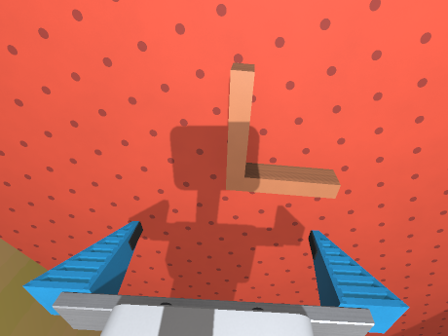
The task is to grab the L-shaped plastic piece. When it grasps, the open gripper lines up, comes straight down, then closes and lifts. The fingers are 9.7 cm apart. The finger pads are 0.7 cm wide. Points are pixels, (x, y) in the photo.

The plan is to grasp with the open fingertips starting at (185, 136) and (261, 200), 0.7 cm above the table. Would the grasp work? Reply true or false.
false
